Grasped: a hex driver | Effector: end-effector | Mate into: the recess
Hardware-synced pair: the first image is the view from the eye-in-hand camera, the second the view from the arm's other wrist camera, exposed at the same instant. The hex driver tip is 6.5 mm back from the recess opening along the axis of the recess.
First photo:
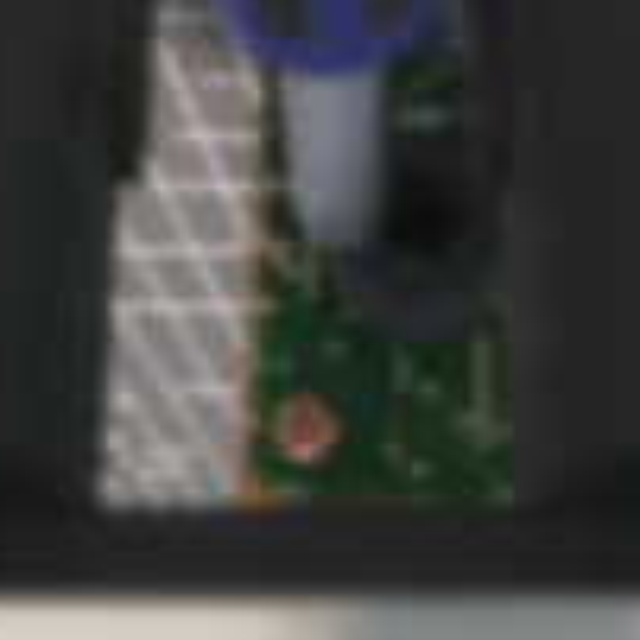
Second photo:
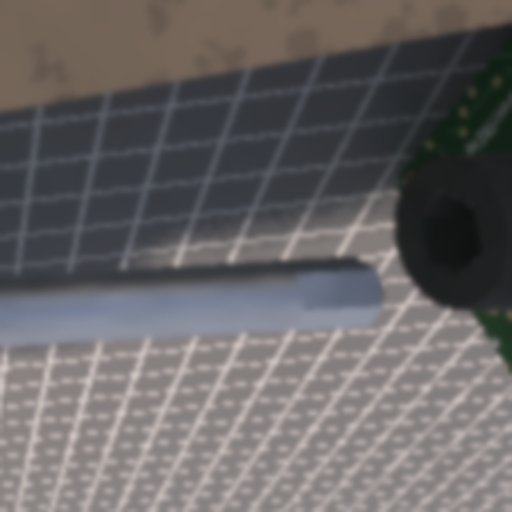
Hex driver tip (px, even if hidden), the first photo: (340, 207)
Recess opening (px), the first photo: (419, 210)
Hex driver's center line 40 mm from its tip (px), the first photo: (328, 29)
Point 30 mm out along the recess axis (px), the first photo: (434, 88)
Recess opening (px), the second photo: (446, 233)
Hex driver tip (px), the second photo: (365, 290)
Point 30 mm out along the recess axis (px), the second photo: (187, 243)
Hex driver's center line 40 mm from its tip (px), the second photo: (33, 309)
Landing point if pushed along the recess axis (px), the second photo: (419, 288)
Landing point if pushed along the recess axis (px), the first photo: (339, 231)

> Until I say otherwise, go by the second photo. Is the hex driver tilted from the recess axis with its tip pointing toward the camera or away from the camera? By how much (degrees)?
Toward, 2°

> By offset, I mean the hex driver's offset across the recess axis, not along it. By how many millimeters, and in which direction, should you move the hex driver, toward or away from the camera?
5.4 mm toward the camera

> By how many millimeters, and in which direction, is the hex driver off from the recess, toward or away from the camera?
5.4 mm away from the camera

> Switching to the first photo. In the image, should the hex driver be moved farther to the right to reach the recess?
Yes

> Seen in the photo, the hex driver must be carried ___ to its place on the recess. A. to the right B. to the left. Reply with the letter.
A

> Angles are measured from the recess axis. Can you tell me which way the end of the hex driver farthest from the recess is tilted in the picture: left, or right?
Left

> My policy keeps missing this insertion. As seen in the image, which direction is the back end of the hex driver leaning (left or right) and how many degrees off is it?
Left, 2 degrees
